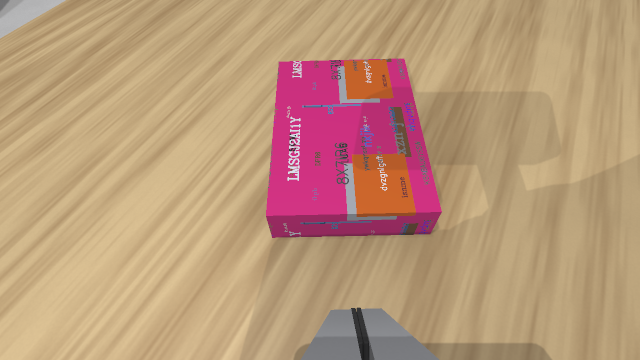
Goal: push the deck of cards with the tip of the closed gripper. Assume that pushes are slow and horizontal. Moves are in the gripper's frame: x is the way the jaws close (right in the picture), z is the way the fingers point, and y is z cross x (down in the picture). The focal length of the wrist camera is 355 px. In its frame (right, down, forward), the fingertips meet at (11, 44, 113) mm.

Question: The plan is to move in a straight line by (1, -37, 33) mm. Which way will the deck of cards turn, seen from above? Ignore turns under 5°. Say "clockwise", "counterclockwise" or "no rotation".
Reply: no rotation

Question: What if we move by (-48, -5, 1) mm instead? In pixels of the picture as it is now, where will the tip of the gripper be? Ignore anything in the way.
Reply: (205, 304)

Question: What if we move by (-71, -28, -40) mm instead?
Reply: (14, 298)
